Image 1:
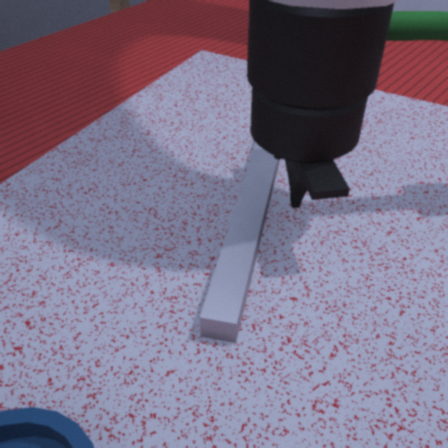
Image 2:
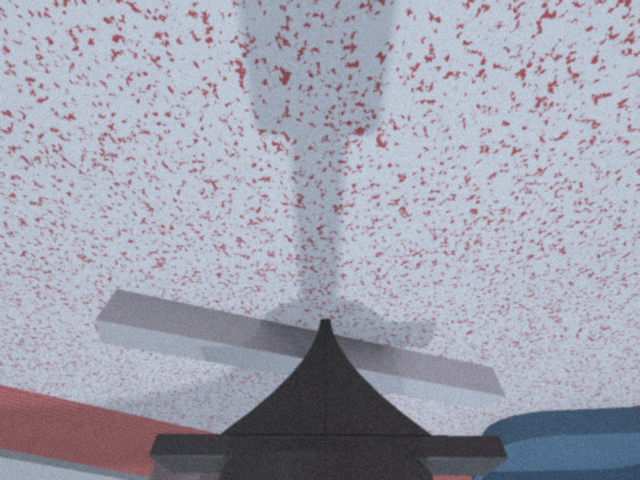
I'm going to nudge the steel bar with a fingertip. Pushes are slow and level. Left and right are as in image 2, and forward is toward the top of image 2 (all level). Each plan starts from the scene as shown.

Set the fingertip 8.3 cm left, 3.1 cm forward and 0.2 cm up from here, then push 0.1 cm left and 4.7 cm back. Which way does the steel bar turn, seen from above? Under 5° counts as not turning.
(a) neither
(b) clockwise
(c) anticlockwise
c

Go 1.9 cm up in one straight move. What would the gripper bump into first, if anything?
Nothing

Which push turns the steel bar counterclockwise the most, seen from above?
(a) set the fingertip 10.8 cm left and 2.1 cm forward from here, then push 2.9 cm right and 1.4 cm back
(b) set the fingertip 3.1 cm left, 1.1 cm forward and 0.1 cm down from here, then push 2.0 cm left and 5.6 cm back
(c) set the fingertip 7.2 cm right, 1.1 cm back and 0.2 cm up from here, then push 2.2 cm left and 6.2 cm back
(b)

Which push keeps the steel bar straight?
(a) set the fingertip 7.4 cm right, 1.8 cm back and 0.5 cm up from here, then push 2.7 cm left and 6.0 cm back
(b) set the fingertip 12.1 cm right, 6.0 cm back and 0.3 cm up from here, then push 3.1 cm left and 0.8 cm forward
(b)

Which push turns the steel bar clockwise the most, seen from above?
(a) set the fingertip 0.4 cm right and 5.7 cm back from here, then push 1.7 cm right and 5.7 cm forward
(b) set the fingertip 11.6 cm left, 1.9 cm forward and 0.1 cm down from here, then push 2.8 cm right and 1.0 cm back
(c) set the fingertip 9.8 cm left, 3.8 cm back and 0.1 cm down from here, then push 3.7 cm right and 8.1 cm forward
(c)

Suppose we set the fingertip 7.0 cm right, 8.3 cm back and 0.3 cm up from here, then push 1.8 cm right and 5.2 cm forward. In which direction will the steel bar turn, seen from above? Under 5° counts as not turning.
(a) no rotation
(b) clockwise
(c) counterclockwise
c

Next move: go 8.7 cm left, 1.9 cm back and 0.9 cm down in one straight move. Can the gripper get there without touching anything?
No

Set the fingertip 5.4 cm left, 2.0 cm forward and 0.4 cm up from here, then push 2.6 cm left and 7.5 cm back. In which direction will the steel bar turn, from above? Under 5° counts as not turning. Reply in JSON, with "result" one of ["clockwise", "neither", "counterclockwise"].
{"result": "counterclockwise"}

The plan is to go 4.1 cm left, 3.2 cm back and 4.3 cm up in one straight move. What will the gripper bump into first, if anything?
Nothing

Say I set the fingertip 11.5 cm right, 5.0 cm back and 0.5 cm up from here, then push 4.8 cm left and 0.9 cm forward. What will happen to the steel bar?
It slides along with almost no turn.
